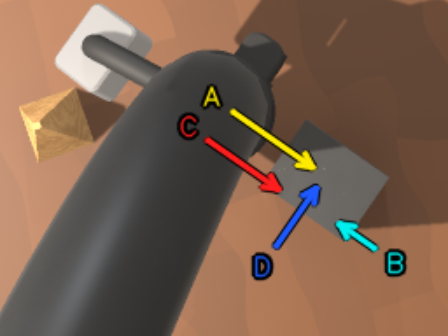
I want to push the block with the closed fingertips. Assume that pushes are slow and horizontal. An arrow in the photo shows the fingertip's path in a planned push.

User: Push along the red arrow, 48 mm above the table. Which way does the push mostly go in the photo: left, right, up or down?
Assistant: right

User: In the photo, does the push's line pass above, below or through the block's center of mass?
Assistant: Below it

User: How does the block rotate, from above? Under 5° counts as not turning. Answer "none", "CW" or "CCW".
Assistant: CCW
